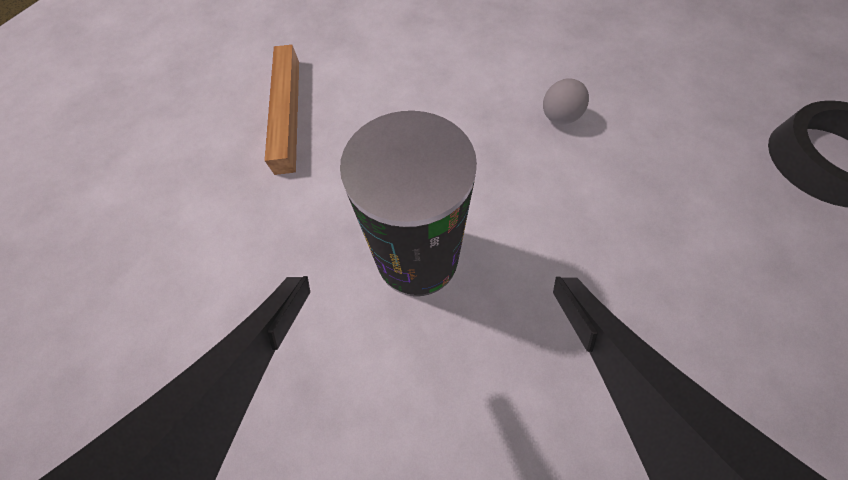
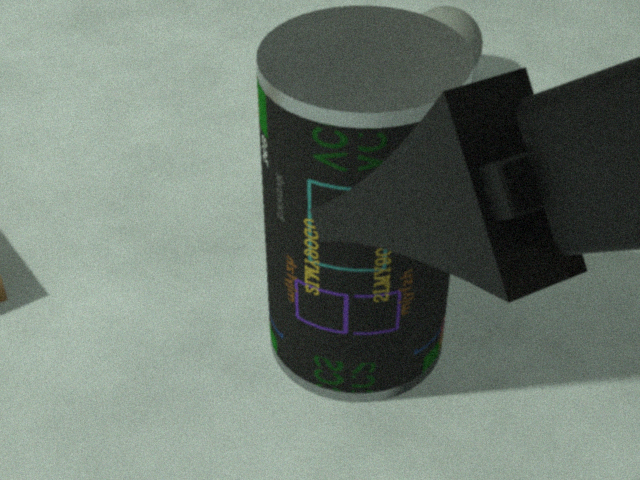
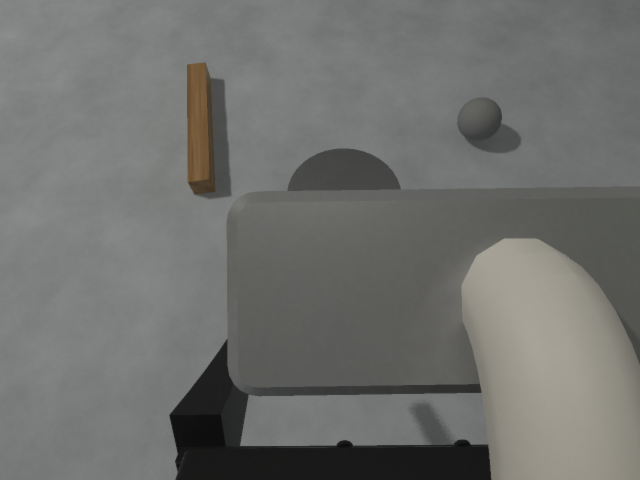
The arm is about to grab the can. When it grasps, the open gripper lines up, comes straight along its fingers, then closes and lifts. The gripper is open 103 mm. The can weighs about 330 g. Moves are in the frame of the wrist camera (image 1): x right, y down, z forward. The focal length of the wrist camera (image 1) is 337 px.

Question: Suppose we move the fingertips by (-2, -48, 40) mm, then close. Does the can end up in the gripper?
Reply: Yes.
